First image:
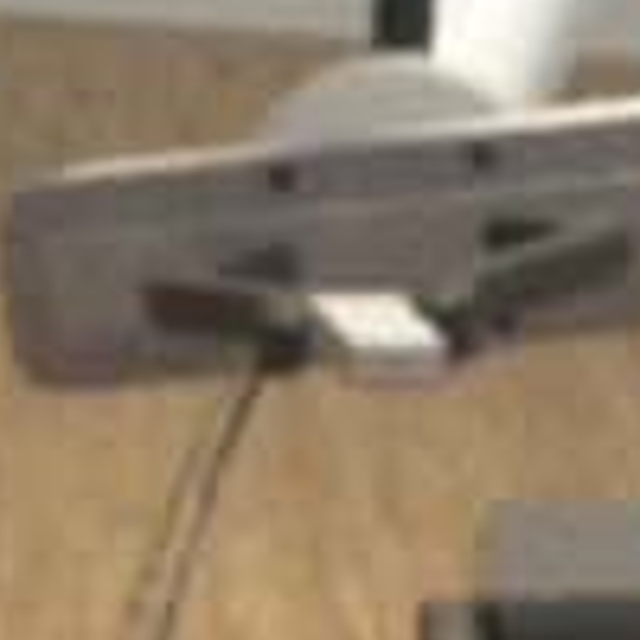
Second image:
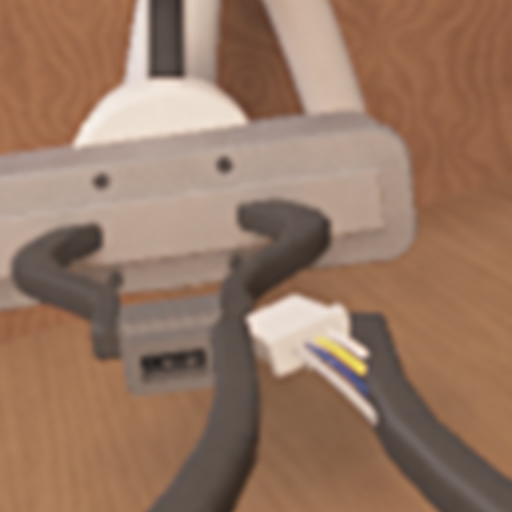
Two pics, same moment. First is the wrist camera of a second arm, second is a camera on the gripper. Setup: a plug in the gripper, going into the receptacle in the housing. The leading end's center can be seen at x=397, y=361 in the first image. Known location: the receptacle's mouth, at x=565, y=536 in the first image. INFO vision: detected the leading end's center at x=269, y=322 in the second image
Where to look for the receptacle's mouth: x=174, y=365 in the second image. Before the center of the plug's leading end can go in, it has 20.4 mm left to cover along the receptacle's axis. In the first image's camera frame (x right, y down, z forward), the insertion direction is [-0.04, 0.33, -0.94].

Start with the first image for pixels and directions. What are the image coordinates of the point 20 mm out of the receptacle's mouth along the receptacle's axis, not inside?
x=547, y=449
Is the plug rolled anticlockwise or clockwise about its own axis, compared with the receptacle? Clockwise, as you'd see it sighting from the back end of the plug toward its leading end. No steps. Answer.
Anticlockwise
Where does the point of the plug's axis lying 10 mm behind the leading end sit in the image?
x=364, y=330
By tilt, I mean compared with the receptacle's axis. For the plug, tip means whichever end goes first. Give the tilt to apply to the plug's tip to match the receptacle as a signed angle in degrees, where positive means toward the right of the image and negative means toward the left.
-21°
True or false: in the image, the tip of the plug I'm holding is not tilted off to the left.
True
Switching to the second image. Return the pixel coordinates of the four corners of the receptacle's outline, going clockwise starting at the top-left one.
x=139, y=355, x=206, y=347, x=209, y=375, x=143, y=384
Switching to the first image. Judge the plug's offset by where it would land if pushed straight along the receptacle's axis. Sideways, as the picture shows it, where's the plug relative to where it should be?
Too far left
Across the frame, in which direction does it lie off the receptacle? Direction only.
left
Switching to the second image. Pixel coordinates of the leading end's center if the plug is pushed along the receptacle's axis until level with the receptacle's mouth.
x=259, y=291
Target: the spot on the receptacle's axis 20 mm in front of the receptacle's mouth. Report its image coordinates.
x=175, y=403
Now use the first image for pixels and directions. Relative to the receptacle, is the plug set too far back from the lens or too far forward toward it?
Too far forward toward the lens, 12.2 mm.
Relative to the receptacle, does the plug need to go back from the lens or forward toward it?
Back from the lens, 12.2 mm.
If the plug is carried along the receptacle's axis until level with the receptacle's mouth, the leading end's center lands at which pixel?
x=400, y=443
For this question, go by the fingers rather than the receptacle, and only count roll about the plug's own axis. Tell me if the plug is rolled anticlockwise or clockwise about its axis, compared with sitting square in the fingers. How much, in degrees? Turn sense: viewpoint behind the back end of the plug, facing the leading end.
Anticlockwise, 16°
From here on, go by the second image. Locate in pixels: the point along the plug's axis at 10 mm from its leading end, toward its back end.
x=299, y=335
